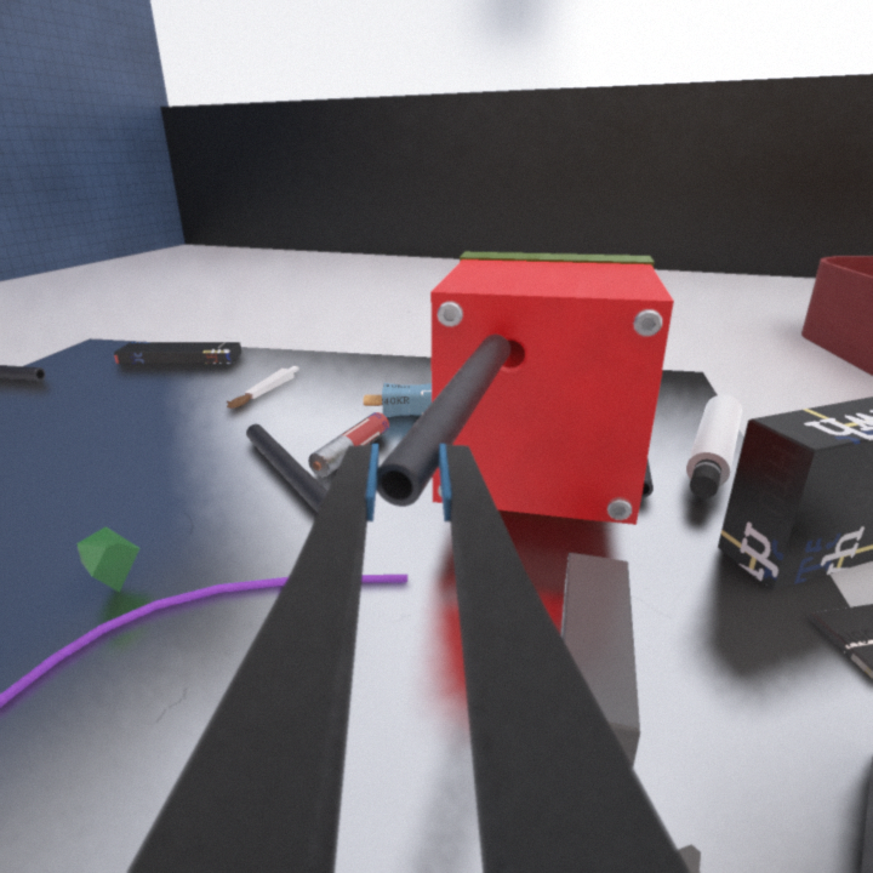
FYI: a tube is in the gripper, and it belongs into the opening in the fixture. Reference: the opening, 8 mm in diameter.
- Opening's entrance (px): (509,355)
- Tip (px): (495,348)
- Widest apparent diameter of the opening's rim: 30 px
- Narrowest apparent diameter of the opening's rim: 28 px
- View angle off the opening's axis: 19°
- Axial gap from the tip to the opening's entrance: 6.8 mm
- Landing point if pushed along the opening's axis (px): (498,341)
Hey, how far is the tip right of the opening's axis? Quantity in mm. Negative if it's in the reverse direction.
-4.1
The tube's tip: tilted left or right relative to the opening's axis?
Right
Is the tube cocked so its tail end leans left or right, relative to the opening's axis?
Left
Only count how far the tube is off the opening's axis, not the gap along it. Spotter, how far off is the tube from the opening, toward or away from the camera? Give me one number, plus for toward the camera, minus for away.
+2.7 mm
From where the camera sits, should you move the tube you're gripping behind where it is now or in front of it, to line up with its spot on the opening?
Behind
